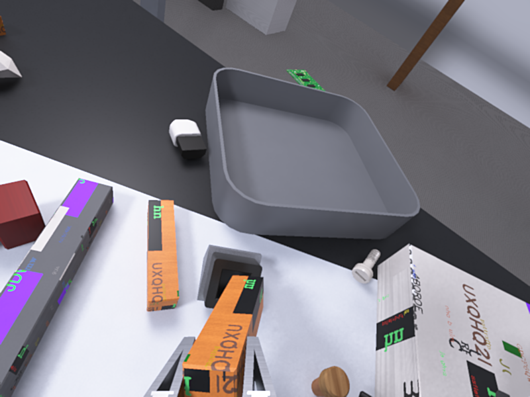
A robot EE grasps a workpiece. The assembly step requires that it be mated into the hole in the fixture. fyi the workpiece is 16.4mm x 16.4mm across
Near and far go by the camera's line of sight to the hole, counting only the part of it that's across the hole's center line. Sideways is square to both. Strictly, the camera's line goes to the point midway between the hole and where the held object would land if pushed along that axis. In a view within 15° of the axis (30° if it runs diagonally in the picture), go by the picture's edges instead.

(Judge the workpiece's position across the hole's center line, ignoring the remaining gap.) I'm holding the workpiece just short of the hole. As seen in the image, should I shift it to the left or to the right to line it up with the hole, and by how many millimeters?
To the left, 6.2 mm
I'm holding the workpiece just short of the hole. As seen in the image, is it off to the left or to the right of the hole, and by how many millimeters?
To the right, 6.2 mm
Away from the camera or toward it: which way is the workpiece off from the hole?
toward
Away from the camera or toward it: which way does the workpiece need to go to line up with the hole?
away
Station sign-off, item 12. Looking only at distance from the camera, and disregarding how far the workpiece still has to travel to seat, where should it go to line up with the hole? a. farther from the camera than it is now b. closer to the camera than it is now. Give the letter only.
a
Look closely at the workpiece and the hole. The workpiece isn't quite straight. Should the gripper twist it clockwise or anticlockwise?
clockwise
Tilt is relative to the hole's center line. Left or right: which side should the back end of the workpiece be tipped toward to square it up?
Right
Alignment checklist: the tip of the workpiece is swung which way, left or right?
right
